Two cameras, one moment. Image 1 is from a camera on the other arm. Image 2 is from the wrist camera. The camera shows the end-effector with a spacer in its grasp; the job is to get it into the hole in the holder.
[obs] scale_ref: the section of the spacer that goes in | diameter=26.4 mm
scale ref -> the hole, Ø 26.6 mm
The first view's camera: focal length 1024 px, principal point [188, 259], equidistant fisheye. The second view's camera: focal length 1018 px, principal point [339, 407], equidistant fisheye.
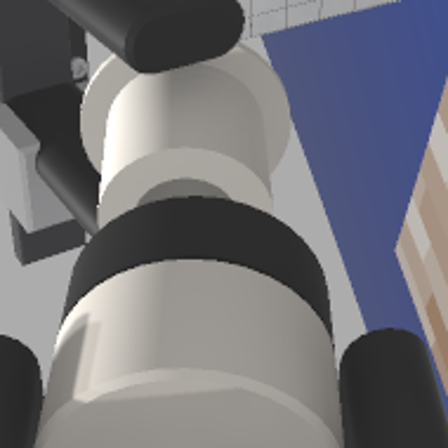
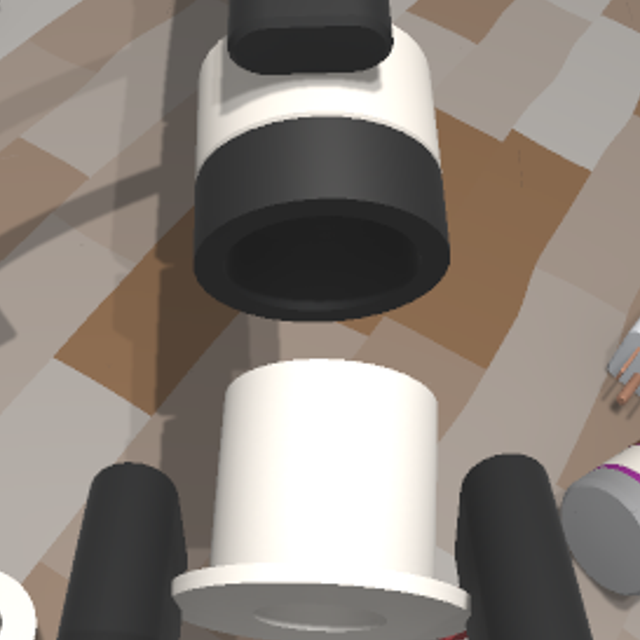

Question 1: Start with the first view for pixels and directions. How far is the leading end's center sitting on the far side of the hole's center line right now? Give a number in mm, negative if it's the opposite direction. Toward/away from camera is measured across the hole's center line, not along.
0

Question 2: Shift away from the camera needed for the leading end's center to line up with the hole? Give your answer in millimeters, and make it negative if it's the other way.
0

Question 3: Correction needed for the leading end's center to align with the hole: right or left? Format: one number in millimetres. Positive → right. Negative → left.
3

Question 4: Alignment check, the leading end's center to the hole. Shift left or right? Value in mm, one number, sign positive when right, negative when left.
3

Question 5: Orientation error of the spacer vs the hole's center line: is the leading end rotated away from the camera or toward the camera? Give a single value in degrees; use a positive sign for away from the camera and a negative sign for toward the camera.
5
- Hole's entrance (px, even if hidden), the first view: [198, 306]
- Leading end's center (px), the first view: [185, 220]
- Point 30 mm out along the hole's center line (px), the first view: [204, 186]
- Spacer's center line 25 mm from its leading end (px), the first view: [185, 126]
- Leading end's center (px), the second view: [331, 405]
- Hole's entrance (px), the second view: [322, 267]
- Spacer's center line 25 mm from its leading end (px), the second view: [320, 603]
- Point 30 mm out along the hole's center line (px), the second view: [331, 481]
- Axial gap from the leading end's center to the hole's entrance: 21 mm
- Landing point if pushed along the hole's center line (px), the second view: [324, 257]
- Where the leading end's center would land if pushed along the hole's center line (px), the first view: [178, 307]

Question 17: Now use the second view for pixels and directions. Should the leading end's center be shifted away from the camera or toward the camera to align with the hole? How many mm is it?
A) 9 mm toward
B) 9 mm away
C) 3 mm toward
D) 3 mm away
D

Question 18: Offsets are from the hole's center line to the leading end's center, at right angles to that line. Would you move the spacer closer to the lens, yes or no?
No

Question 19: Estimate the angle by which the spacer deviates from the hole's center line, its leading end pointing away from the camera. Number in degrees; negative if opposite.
3

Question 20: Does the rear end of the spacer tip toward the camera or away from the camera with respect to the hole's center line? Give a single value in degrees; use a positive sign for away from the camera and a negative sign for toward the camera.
-3

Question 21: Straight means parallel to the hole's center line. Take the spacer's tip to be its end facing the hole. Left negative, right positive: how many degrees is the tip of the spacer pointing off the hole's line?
5°

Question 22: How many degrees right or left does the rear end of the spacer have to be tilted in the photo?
5° right.
